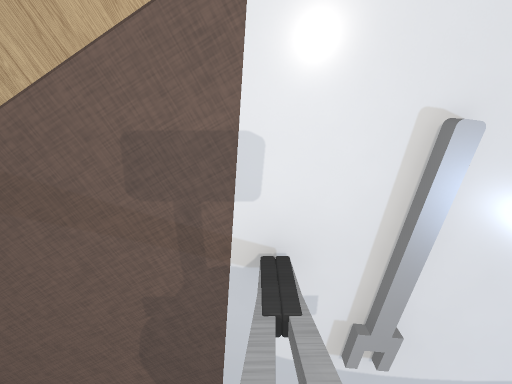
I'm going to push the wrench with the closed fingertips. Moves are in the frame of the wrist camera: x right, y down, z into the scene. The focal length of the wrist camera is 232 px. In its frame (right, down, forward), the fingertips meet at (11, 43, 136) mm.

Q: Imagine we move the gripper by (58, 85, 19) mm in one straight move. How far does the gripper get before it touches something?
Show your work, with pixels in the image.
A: Path of the gripper's tip: (274, 265) to (359, 382)
Height above the table: 4 mm to 15 mm
Nothing is in the way.
Answer: All the way

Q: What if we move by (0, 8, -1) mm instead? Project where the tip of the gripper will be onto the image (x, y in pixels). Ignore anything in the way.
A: (275, 279)

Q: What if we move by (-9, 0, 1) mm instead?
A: (259, 265)

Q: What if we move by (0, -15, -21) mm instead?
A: (278, 248)

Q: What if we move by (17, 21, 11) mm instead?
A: (299, 293)
